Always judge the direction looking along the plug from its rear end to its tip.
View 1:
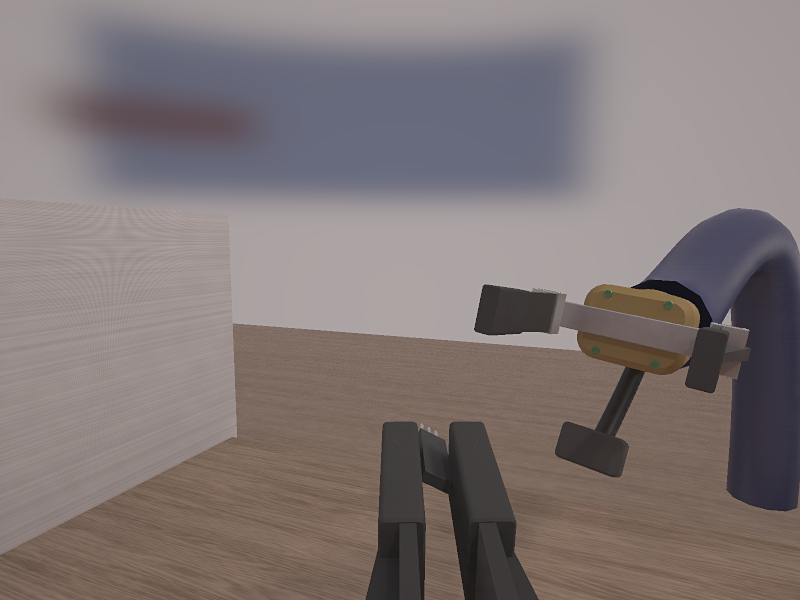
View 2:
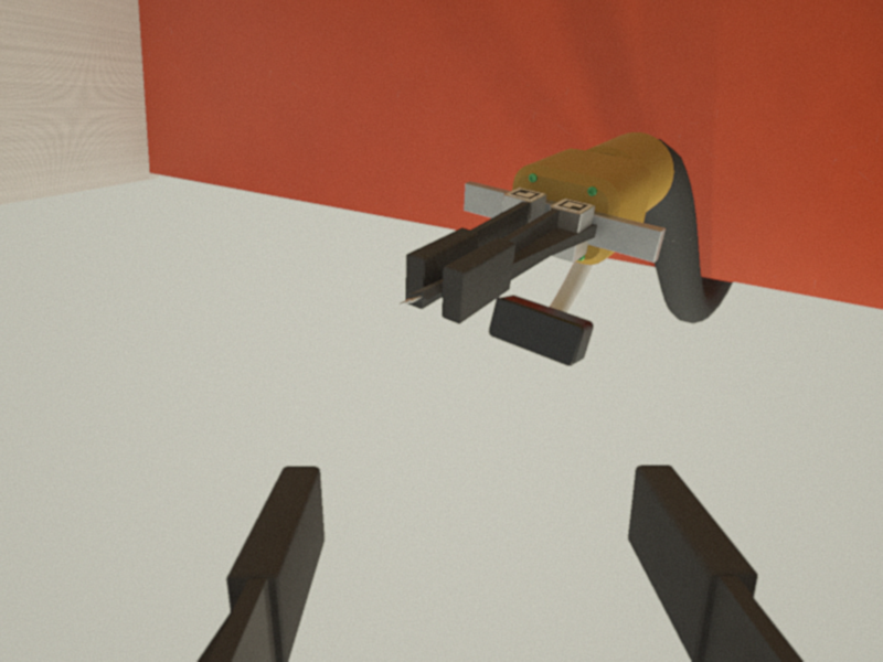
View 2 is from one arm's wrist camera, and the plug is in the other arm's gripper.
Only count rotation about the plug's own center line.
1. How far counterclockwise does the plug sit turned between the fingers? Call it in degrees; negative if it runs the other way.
-28

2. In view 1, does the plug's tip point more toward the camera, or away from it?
away
